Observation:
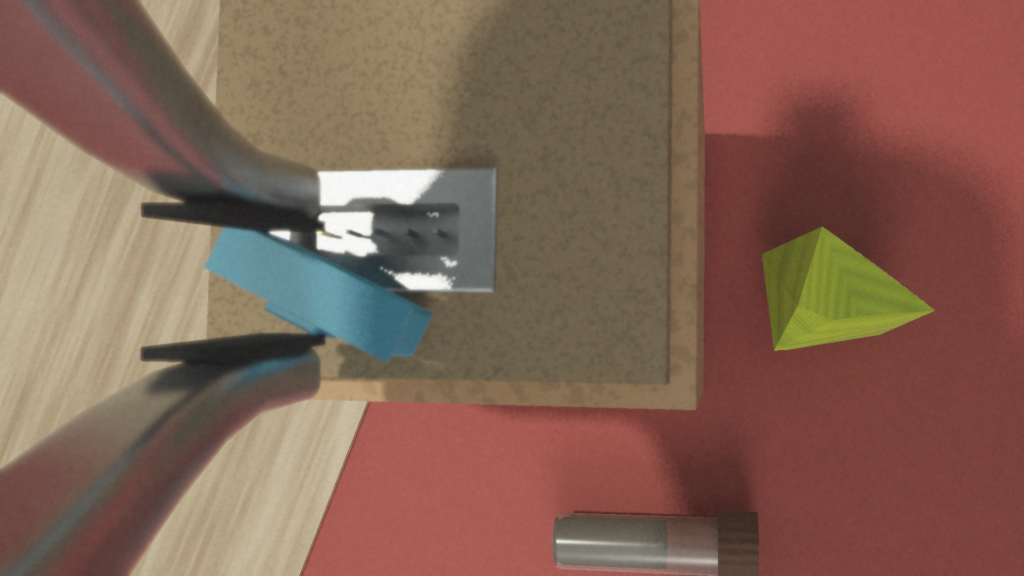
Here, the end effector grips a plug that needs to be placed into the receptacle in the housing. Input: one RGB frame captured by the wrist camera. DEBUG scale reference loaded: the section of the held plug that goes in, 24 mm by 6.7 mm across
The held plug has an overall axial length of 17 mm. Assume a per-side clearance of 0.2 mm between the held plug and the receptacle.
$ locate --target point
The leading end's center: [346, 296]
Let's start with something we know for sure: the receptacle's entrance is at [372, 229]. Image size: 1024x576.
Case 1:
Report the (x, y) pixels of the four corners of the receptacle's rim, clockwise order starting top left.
[290, 204], [459, 202], [458, 255], [288, 255]
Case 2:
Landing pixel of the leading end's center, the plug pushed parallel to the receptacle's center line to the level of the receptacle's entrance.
[348, 296]
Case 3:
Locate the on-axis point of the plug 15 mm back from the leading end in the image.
[311, 288]
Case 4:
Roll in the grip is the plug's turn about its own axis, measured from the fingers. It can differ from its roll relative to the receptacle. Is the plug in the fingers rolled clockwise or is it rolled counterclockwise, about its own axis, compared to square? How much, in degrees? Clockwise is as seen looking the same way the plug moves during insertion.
clockwise, 25.9°
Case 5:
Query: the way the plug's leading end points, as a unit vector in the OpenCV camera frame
[0.13, 0.07, 0.99]
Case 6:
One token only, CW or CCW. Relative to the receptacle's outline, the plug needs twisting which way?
CCW
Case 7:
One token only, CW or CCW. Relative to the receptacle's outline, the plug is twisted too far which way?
CW
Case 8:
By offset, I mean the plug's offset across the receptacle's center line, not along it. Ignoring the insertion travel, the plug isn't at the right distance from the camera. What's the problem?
It's too far from the camera.
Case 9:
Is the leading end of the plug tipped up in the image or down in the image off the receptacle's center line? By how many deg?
down, 1.0°
